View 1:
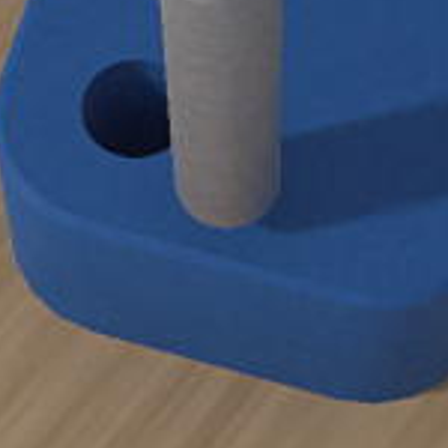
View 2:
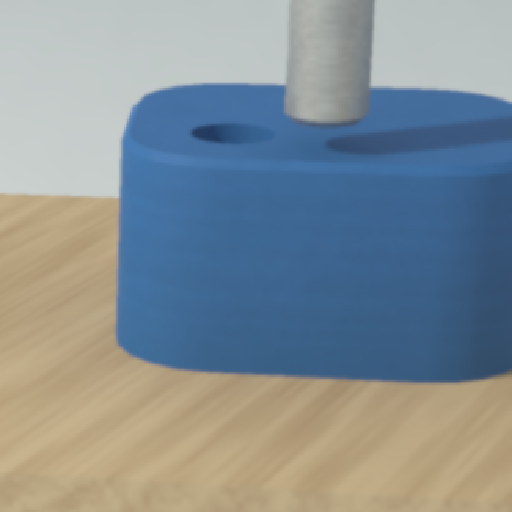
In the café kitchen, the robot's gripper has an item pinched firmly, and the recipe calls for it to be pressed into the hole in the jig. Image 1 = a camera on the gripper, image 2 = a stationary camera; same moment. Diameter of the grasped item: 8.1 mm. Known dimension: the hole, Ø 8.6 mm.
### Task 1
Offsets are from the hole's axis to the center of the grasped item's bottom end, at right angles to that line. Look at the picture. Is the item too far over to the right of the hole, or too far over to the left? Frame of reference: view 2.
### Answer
right
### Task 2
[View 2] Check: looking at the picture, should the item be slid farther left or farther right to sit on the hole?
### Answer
Farther left
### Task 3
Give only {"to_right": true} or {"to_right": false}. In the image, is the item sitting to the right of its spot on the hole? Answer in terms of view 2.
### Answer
{"to_right": true}
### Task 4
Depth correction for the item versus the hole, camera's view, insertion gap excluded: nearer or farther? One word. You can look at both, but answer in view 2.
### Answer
farther
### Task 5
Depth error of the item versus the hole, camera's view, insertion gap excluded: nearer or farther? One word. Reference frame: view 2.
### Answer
nearer
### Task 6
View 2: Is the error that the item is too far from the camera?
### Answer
No
